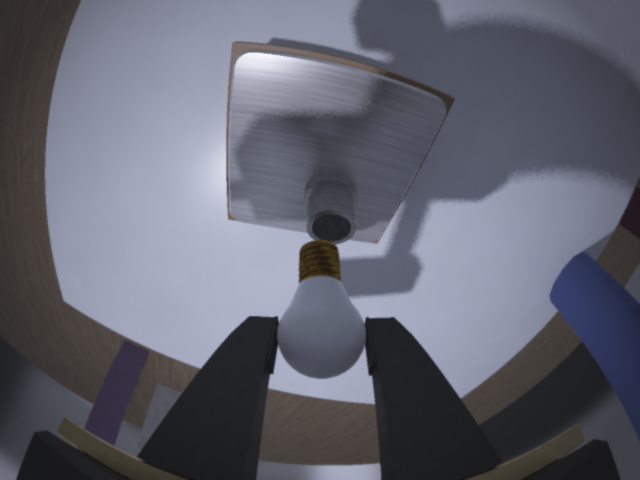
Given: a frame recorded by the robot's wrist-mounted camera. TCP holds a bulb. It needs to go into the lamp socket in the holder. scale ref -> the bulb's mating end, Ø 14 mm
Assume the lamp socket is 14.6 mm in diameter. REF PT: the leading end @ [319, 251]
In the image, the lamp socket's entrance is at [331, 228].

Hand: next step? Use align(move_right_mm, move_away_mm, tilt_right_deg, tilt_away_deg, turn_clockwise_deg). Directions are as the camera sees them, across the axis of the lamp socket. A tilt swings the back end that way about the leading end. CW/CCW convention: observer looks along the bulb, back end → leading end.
align(4.4, -0.6, -2, -3, 0)
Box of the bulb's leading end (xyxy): [299, 239, 338, 261]
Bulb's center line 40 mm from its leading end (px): [322, 370]
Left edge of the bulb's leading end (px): [299, 251]
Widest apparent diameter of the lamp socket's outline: 39 px
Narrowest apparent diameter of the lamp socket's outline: 27 px
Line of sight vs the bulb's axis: 55°
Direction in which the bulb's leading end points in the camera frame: [-0.03, -0.79, 0.61]
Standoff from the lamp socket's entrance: 10.2 mm
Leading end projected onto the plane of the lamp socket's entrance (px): [319, 229]
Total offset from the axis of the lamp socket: 4.4 mm
